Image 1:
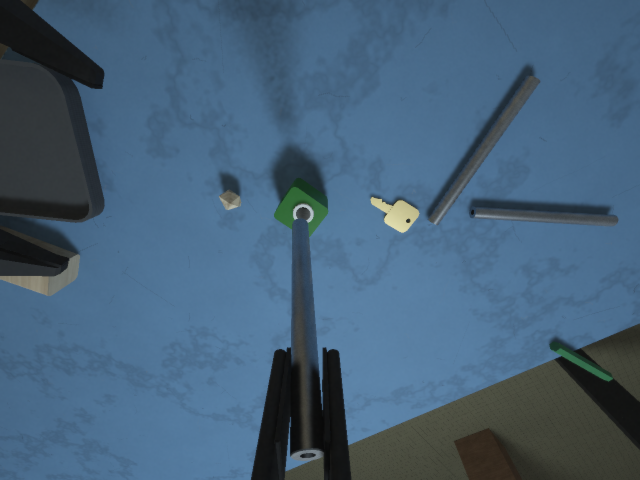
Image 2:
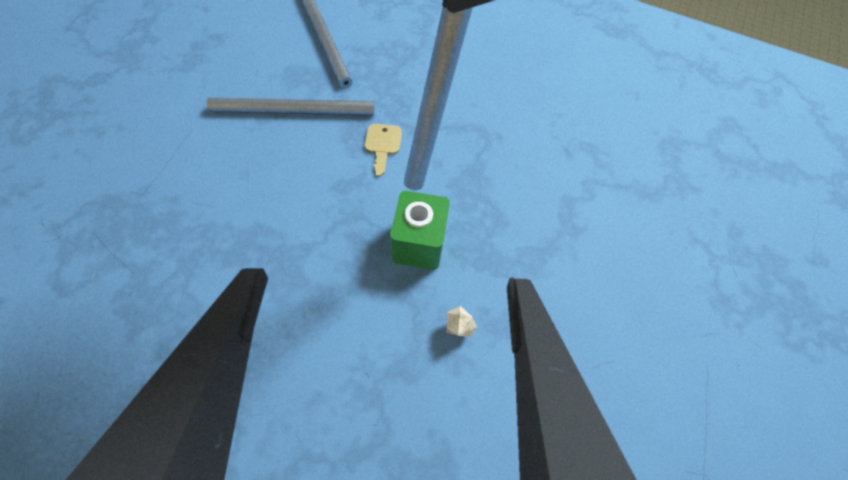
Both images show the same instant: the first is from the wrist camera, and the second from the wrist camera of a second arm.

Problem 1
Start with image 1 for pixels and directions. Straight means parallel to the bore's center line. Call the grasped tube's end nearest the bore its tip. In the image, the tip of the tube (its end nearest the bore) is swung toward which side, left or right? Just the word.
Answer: left
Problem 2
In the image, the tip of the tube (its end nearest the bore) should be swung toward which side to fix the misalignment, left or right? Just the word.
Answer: right
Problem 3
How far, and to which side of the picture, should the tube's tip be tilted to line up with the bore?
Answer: 8° to the right
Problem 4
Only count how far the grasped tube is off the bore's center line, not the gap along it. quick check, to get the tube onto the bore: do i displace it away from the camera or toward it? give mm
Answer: away from the camera, 3.7 mm
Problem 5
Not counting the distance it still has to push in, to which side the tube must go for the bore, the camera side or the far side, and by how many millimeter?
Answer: To the far side, 3.7 mm.
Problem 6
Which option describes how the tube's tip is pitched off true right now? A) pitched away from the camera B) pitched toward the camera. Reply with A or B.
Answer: B
